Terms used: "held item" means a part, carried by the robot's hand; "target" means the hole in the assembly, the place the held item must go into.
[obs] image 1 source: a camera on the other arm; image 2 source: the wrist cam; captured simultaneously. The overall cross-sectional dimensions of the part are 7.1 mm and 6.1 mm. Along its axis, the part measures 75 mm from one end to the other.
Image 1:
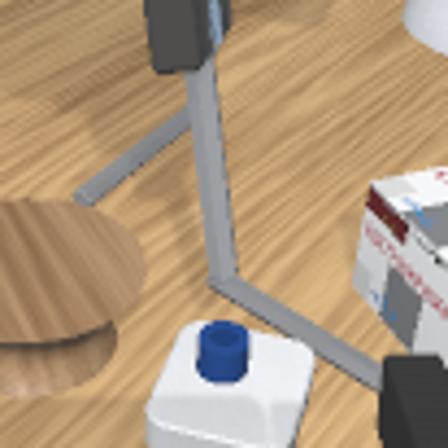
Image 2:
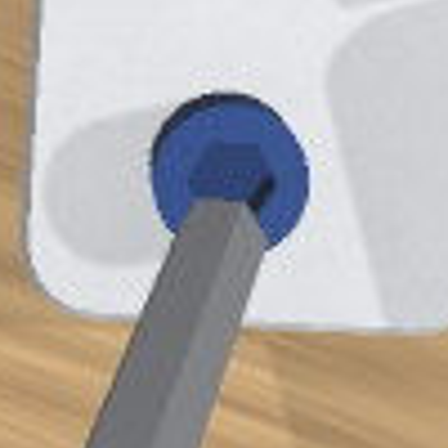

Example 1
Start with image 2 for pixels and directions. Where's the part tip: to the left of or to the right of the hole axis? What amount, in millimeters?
Left, 1.8 mm
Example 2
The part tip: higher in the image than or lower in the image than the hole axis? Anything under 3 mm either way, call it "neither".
neither
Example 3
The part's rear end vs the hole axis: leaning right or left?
Left
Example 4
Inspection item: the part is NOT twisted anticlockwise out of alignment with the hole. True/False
False
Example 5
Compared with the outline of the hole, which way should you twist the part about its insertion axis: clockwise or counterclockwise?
Twist it clockwise.
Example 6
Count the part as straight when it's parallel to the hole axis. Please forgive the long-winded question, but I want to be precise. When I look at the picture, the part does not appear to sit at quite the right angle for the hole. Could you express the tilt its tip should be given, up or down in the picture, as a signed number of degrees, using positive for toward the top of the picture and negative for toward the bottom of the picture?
-12°
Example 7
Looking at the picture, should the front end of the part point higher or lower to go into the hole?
lower
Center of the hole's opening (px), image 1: x=224, y=337
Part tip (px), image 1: x=224, y=277
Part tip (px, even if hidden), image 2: x=221, y=237
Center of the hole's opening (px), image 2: x=231, y=182
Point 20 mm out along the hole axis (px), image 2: x=250, y=223
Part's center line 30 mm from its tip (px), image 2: x=152, y=420
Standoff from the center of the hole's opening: 16.1 mm
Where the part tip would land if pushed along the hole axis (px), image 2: x=209, y=203
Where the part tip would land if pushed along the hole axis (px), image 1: x=219, y=331
